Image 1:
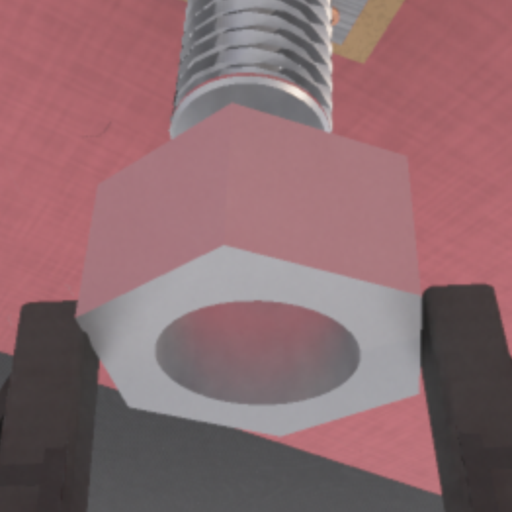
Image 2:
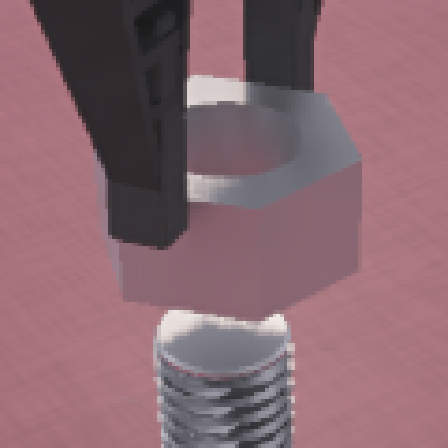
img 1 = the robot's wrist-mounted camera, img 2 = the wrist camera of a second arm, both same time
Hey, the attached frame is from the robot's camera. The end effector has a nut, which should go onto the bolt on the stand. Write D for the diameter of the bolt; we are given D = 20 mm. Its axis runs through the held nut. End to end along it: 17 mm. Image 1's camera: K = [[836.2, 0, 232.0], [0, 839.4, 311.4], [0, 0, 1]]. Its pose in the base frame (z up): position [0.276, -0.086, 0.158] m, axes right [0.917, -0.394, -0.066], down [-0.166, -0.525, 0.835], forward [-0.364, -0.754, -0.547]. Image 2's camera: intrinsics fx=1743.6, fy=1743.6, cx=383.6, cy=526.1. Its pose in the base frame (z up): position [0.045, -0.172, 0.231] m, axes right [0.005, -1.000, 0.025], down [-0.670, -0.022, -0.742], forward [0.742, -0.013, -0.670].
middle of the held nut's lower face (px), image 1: (260, 225)
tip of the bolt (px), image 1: (250, 142)
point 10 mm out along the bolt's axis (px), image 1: (245, 206)
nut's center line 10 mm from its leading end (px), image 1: (258, 300)
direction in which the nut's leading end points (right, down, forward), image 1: [0.04, -0.84, 0.55]
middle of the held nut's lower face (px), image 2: (228, 250)
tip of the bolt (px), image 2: (222, 331)
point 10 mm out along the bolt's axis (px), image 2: (220, 271)
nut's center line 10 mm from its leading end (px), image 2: (226, 186)
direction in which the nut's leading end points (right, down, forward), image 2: [-0.03, 0.76, 0.65]
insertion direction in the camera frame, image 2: [-0.02, 0.74, 0.67]
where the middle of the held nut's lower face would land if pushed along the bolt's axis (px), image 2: (231, 324)
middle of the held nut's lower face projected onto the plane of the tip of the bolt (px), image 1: (265, 145)

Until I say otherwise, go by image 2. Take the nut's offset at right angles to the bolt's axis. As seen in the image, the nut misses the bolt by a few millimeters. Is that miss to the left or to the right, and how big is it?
To the right, 1 mm

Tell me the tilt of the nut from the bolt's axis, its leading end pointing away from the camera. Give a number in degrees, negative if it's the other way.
-1.3

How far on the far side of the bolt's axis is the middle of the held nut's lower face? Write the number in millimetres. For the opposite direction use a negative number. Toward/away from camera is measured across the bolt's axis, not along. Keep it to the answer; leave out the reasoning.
+1

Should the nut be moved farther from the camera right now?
No

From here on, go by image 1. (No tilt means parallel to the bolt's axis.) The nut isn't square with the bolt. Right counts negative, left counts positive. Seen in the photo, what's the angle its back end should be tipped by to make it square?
1.5°

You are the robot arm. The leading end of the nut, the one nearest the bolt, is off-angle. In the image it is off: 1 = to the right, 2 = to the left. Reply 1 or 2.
2
